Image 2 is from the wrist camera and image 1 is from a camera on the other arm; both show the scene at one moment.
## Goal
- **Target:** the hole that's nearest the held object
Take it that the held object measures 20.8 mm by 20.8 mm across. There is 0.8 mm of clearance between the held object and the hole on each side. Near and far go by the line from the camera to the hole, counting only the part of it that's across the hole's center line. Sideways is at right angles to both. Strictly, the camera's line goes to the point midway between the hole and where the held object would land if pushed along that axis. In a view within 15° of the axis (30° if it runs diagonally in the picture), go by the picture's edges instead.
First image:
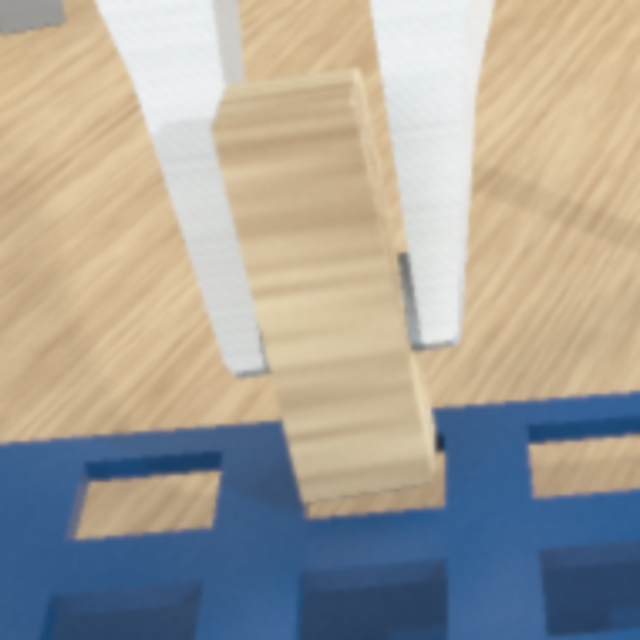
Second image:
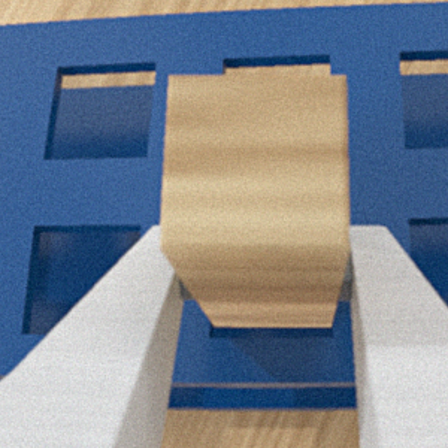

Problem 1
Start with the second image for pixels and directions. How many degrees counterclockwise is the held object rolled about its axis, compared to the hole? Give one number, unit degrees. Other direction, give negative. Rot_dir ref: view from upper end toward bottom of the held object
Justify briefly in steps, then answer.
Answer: Across its bottom, its midline runs from (219, 270) to (327, 271)
Matched to the hole, that would run from (219, 270) to (327, 271)
So it's rolled about 0°
=> 0

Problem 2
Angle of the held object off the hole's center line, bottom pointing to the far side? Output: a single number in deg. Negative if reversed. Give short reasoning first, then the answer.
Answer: If it were straight, the held object would be seen about 19° from end-on
It's seen about 11° from end-on
Its upper end leans 19 - 11 = 8° to the near side, so its bottom points to the far side
=> 8

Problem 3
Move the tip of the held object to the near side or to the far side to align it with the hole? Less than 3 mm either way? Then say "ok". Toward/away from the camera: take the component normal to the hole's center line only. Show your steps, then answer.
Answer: The second image: bottom at (273, 271), hole at (271, 279)
The first image: bottom at (371, 466), hole at (376, 473)
Let g be the gap along the axis, d the offset away from the second image's camera, and s the offset to the right in the second image
s ≈ 0.8 mm
In the second image it looks 1.3 mm out along the axis: 0.32 g + 0.95 d - 0.01 s = 1.3
In the first image it looks 1.3 mm out along the axis: 0.84 g - 0.53 d - 0.15 s = 1.3
Solving: g = 2.1 mm, d = 0.7 mm
=> ok

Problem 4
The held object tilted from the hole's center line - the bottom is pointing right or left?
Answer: Left
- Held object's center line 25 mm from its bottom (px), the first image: (340, 330)
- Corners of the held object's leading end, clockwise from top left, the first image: (315, 449), (431, 431), (430, 484), (307, 504)
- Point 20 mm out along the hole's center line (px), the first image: (362, 371)
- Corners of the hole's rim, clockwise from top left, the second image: (214, 223), (332, 220), (333, 337), (209, 338)
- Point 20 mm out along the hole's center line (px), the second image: (257, 243)
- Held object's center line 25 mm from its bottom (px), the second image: (268, 239)
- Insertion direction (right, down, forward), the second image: [0.08, 0.47, 0.88]
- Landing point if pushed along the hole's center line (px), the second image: (274, 274)
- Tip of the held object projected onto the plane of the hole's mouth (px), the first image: (372, 477)

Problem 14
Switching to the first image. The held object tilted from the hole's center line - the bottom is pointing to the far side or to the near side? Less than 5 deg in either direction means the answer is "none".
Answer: Near side

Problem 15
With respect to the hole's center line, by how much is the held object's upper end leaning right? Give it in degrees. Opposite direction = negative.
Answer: -4
